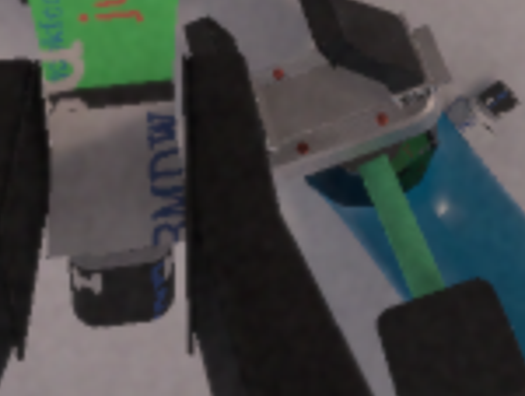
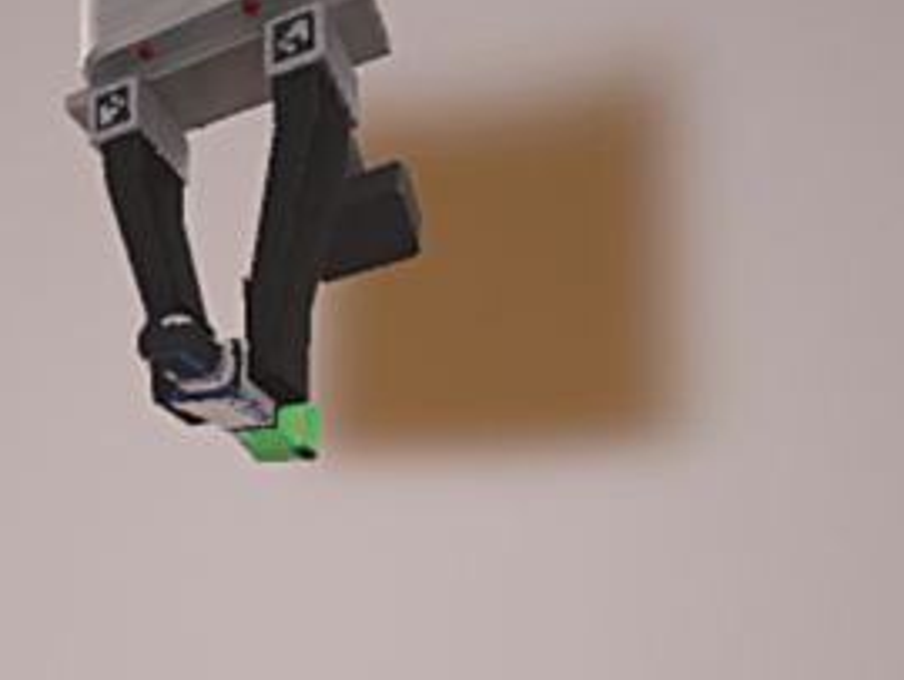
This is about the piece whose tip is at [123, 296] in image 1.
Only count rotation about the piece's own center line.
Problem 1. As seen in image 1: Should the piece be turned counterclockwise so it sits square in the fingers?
No
